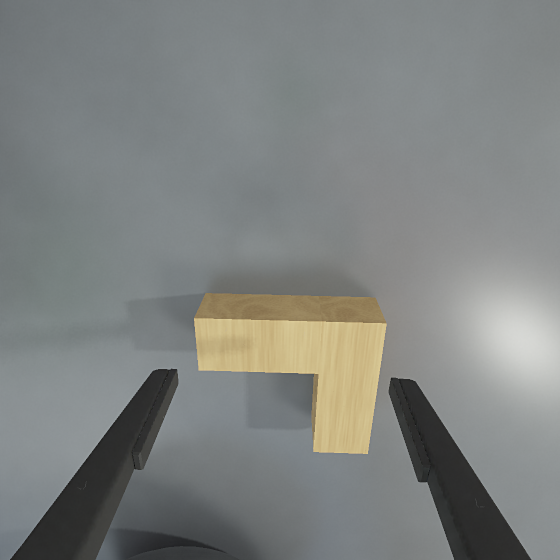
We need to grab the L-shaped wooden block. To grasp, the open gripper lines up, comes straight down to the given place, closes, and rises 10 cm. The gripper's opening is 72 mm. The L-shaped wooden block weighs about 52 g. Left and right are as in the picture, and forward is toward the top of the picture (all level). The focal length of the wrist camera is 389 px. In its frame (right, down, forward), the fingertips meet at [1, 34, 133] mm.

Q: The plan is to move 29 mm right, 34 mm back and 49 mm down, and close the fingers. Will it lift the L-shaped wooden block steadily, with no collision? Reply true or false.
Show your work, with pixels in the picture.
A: Open fingertips: [270, 369] and [418, 375]
Their height above the table: 12 mm
Way in: clear.
The fingers overlap it by 12 mm from their tips.
Width at the pads: 26 mm
Once gripped, the pads press on it head-on.
Weight: about 52 g
Center of mass: [309, 358], 19 mm horizontally from the middle of where it's gripped
The pads can hold that.
Answer: true
